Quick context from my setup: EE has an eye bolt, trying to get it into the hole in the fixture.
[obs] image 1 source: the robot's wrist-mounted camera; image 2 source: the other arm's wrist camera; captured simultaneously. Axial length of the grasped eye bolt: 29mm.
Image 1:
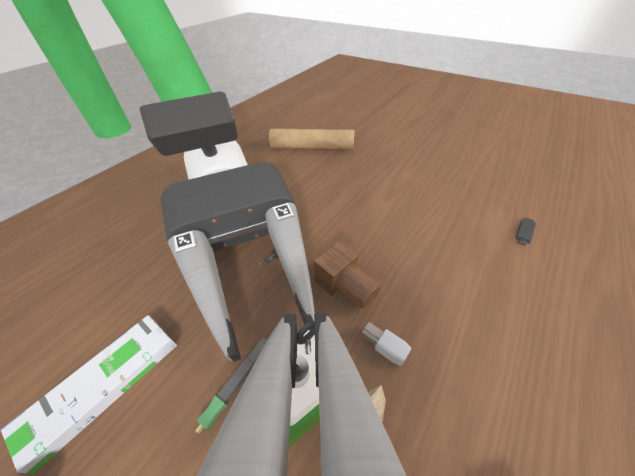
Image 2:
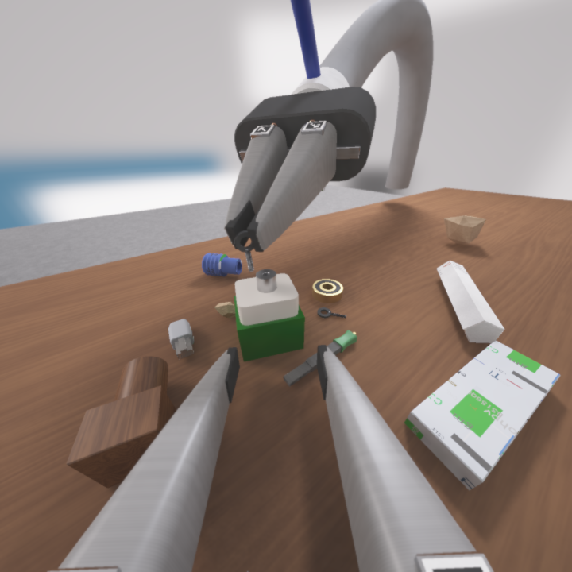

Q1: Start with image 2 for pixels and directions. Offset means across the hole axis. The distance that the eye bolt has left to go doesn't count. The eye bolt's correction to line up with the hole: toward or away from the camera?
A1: Away
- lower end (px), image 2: (251, 270)
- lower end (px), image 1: (308, 351)

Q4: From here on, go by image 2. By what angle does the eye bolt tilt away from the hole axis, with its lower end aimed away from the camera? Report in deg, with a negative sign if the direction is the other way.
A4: 4

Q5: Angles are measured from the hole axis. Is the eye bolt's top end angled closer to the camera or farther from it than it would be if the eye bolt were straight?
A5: It's angled closer to the camera.
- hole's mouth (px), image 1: (295, 367)
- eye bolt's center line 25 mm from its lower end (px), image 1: (306, 329)
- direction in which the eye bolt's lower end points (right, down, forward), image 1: [0.01, 0.74, 0.68]
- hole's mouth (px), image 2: (265, 274)
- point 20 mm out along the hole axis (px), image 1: (292, 355)
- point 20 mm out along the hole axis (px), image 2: (263, 249)
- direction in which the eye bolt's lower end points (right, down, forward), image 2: [0.06, 0.78, 0.62]
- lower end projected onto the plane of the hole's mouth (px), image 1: (308, 355)
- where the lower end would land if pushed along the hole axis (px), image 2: (252, 277)
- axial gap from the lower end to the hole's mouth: 5.8 mm

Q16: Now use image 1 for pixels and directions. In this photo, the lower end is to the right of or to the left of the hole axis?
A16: right

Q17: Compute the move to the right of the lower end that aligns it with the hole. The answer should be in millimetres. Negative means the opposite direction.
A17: -8.9
